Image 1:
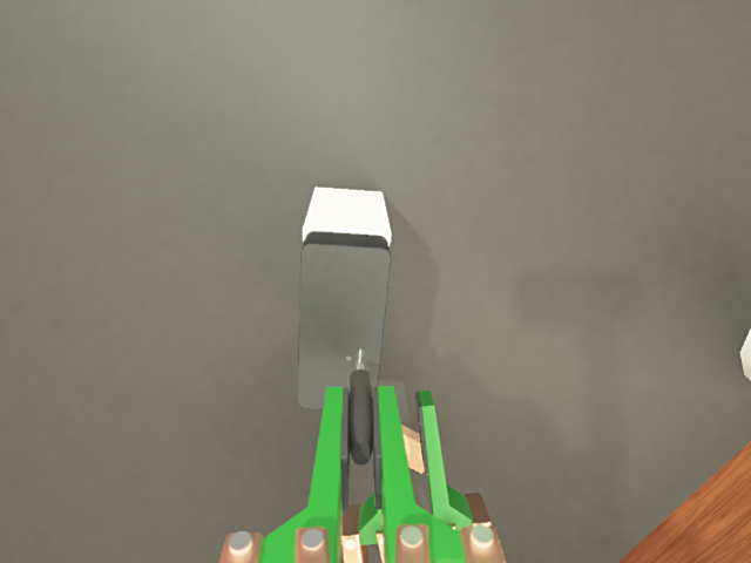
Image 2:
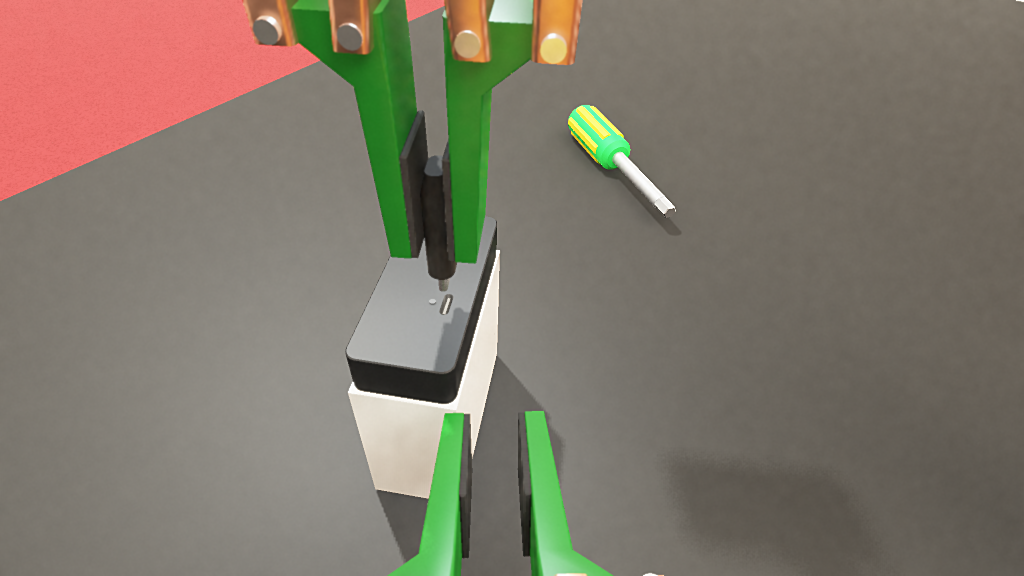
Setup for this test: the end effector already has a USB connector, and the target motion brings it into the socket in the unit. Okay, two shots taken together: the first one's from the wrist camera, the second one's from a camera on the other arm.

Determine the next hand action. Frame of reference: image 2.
Roll the USB connector 5° clockwise, as seen from its rear end. Then slide it straight in.
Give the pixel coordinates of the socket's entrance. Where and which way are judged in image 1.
[359, 358]
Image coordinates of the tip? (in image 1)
[360, 372]
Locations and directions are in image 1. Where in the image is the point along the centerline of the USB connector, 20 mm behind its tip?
[360, 409]
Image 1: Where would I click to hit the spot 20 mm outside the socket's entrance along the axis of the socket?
[360, 391]
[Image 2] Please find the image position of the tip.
[445, 281]
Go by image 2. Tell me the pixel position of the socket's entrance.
[446, 304]
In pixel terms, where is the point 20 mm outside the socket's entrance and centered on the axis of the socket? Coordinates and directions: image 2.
[443, 253]
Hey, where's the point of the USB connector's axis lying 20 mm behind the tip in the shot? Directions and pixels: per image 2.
[441, 227]
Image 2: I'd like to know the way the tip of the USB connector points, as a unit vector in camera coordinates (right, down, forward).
[-0.03, 0.70, 0.71]
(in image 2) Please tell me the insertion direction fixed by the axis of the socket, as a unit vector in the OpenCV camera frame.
[-0.04, 0.71, 0.70]
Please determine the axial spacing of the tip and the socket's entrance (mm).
9.2 mm
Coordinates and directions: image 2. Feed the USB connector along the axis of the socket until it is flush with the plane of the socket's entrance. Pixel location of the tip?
[446, 304]
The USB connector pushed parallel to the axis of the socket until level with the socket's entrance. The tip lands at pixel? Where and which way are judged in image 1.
[360, 358]
